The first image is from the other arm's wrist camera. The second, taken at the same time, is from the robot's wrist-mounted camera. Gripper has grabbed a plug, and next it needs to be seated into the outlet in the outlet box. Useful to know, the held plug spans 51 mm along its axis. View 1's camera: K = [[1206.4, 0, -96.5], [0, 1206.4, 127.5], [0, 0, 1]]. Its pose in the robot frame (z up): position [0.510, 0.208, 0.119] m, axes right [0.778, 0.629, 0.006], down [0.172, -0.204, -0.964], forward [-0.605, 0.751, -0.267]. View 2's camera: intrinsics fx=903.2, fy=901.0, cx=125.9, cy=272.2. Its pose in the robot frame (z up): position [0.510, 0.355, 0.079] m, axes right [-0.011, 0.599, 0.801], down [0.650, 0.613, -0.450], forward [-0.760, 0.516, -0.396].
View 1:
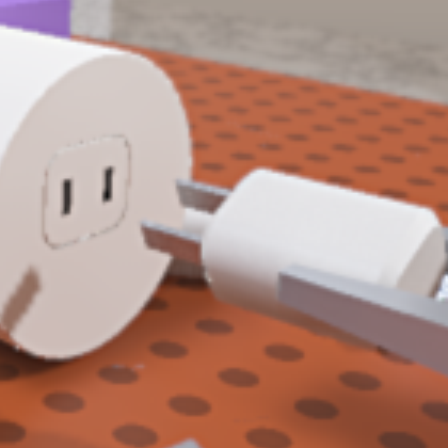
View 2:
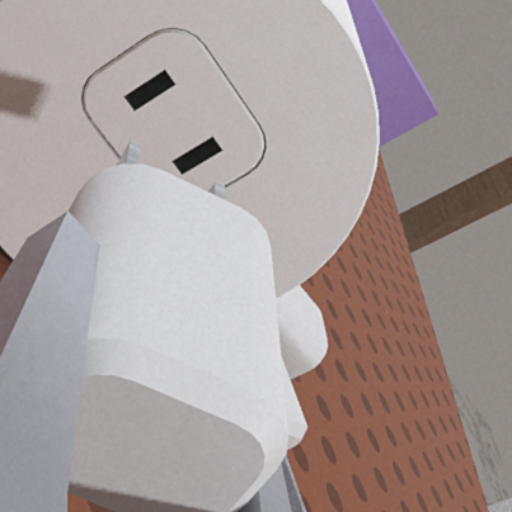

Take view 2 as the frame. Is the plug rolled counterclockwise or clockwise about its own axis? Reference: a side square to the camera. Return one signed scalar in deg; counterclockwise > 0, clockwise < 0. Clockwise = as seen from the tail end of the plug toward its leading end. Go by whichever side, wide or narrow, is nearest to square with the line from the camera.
-23
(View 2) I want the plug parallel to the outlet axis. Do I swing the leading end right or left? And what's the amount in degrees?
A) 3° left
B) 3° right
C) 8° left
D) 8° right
B
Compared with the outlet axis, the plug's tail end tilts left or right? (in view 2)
right
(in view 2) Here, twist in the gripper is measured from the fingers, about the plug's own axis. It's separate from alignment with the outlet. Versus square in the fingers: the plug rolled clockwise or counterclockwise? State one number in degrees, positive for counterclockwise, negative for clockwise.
25
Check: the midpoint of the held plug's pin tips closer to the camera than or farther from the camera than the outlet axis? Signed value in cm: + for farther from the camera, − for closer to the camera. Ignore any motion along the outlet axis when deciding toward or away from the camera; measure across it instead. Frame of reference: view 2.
0.0
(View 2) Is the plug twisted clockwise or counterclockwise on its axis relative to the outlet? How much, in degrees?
counterclockwise, 27°
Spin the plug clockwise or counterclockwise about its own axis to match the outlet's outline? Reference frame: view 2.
clockwise
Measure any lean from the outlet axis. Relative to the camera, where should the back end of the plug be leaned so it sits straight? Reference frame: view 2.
Toward the camera
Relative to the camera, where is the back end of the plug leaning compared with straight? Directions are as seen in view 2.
Away from the camera
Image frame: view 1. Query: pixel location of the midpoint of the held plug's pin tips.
[161, 212]
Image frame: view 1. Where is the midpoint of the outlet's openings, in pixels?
[87, 190]
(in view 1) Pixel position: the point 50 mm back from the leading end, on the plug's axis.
[415, 284]
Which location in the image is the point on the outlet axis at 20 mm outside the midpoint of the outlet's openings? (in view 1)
[166, 215]
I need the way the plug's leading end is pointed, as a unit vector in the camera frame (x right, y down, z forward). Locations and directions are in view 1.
[-0.70, -0.19, 0.69]
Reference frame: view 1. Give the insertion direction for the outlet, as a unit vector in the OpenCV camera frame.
[-0.65, -0.21, 0.73]
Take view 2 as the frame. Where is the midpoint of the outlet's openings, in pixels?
[173, 123]
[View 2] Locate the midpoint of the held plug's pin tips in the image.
[167, 179]
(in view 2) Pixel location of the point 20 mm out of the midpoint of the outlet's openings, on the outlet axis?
[162, 182]
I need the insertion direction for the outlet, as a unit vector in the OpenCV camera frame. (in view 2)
[0.12, -0.53, 0.84]
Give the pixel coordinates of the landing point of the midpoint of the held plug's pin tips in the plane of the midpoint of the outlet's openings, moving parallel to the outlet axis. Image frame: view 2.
[177, 126]
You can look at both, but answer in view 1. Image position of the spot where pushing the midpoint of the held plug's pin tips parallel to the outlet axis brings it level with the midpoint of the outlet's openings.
[89, 189]
